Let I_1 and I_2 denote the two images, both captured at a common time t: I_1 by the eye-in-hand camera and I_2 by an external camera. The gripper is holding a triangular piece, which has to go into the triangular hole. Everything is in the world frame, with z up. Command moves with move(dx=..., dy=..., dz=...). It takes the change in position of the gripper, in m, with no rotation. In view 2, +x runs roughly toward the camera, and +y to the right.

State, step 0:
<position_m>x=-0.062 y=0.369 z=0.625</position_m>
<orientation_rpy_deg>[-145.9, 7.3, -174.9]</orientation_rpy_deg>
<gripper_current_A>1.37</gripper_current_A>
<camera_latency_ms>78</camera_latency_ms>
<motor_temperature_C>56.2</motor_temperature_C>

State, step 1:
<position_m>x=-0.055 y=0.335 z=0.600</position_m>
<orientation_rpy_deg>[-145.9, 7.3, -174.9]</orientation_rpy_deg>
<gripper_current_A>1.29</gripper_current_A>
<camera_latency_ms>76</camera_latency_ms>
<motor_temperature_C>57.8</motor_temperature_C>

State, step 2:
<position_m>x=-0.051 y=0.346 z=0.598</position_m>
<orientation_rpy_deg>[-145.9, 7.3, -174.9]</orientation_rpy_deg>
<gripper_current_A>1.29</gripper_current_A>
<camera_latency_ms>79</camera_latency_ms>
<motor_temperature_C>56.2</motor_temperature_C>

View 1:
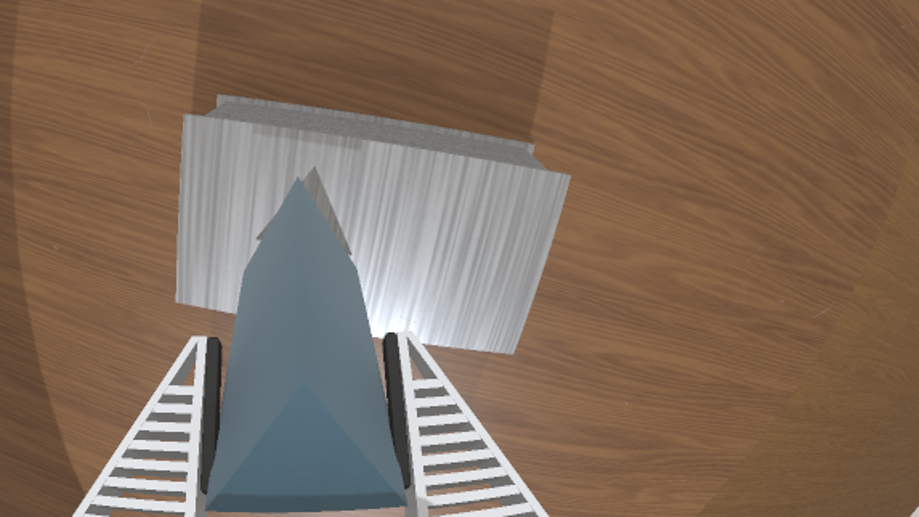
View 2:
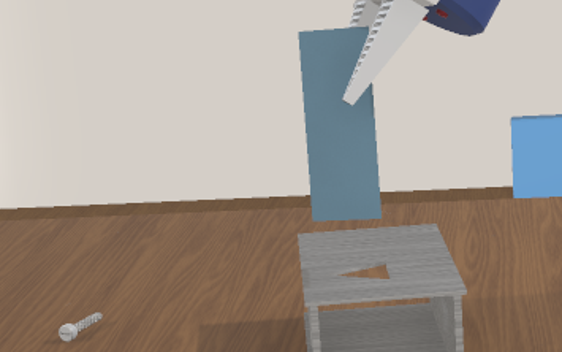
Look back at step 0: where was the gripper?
x=-0.062 y=0.369 z=0.625
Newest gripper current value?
1.29 A
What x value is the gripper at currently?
-0.051 m
